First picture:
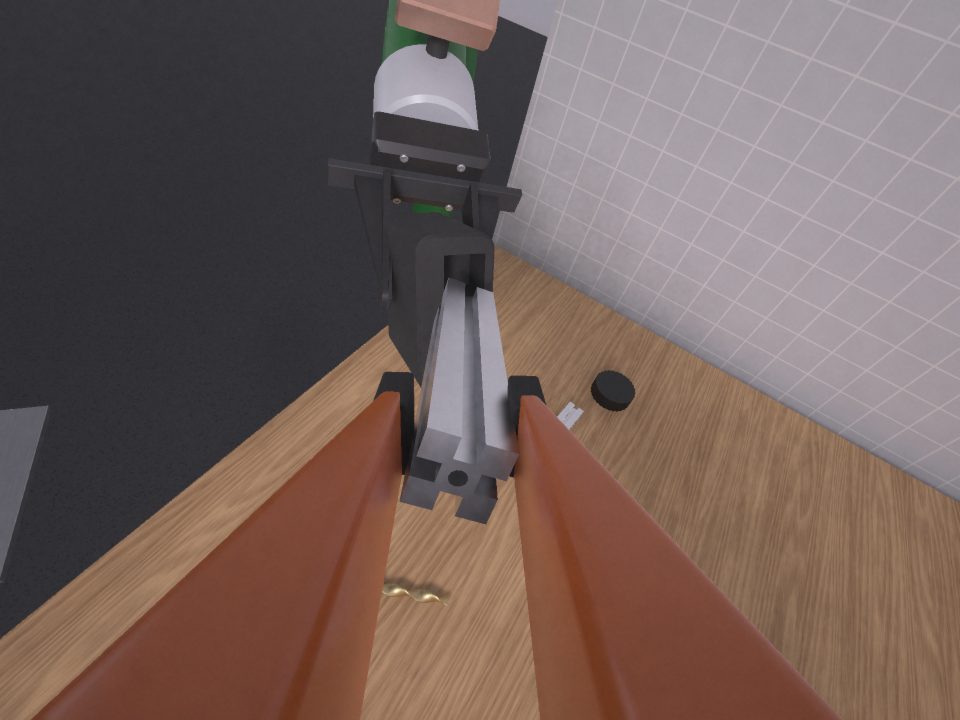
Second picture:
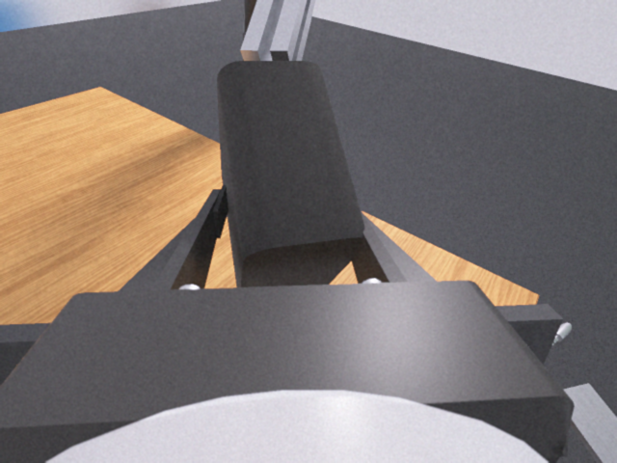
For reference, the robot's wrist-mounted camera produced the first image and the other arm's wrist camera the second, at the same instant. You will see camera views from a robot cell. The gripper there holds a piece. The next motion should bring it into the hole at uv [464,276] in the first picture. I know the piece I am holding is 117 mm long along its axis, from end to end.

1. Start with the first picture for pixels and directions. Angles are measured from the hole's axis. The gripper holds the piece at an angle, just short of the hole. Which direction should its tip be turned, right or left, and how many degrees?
Left, 21 degrees
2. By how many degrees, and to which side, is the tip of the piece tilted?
21° to the right
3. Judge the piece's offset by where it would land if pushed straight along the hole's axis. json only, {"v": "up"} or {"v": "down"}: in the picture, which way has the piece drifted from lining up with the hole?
{"v": "down"}
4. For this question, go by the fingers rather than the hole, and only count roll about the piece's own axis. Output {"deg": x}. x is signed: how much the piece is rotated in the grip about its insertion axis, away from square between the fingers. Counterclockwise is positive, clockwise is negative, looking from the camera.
{"deg": -17}
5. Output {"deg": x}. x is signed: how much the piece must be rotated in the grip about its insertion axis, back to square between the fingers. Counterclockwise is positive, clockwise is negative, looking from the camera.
{"deg": 17}
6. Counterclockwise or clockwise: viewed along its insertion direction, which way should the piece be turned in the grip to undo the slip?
It should be turned counterclockwise in the grip.
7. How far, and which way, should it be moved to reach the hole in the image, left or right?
8.7 mm right
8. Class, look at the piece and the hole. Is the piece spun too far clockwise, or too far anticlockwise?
clockwise
